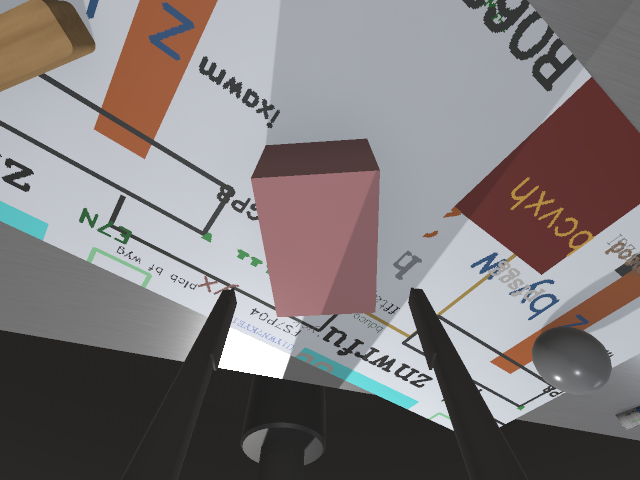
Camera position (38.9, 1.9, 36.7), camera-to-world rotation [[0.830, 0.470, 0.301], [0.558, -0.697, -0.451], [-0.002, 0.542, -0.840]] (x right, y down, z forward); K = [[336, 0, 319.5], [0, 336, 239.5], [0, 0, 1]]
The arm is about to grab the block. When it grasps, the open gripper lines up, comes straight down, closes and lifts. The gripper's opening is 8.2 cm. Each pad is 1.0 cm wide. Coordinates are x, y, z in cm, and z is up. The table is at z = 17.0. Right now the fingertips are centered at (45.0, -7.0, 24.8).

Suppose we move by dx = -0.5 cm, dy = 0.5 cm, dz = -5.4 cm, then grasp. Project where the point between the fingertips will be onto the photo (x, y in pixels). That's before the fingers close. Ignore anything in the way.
(320, 224)

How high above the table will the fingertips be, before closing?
2.4 cm

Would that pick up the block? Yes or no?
Yes
